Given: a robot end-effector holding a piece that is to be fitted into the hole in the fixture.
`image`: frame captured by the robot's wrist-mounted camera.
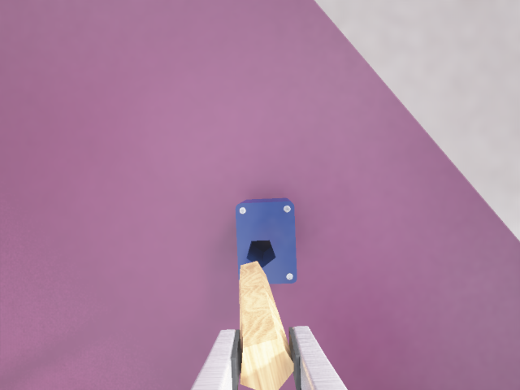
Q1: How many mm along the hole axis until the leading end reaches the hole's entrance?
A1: Can't tell exactly when looking along the axis: about 7 to 30 mm. A look from the side would settle it.
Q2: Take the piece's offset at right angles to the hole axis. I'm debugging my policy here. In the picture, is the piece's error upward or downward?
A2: Downward
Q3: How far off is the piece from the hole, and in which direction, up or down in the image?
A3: 10.6 mm down
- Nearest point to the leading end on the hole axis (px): (259,259)
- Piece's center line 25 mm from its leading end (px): (253,286)
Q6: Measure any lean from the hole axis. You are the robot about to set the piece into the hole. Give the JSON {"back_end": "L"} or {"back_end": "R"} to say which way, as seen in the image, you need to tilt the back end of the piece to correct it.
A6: {"back_end": "L"}
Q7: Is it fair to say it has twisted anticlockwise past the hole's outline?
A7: Yes
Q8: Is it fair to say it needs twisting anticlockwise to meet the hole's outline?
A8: No
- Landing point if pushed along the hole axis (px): (253,267)
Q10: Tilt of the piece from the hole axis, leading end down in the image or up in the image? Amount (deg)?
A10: 1.3° down
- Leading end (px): (251,274)
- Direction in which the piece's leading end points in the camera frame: [-0.08, -0.01, 1.00]
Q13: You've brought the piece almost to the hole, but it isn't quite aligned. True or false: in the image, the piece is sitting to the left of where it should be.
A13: True
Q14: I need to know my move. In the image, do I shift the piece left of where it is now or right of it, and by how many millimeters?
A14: Right of it, 5.7 mm
